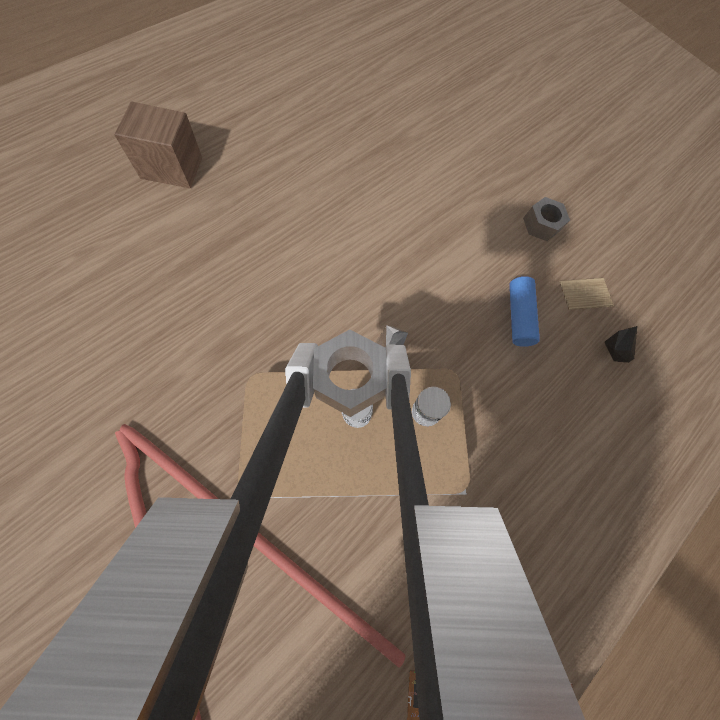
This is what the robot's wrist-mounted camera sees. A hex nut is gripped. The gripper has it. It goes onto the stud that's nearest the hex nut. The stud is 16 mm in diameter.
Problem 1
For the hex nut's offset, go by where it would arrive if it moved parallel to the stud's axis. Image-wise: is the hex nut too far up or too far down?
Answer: Too far up
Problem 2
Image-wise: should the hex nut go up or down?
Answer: Down
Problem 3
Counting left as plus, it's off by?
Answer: 1 mm
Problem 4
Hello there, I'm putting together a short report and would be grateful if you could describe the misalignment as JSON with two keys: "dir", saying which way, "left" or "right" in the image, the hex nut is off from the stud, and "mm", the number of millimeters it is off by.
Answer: {"dir": "left", "mm": 1}
